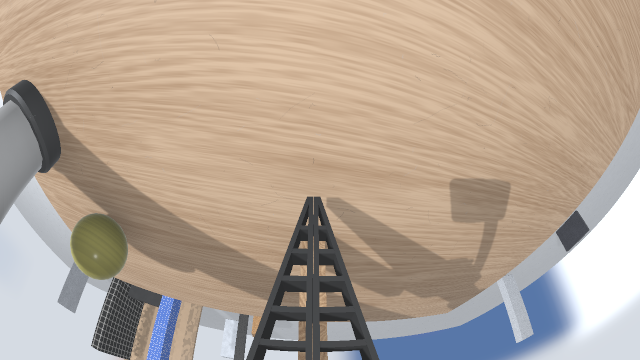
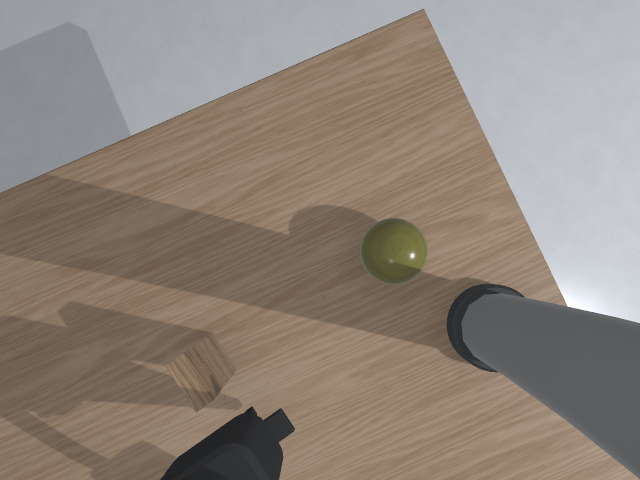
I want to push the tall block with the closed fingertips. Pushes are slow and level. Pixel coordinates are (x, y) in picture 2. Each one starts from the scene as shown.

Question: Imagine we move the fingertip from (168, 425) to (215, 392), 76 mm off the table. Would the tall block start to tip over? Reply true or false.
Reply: true

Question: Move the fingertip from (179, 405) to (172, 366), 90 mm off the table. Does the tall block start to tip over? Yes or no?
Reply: Yes
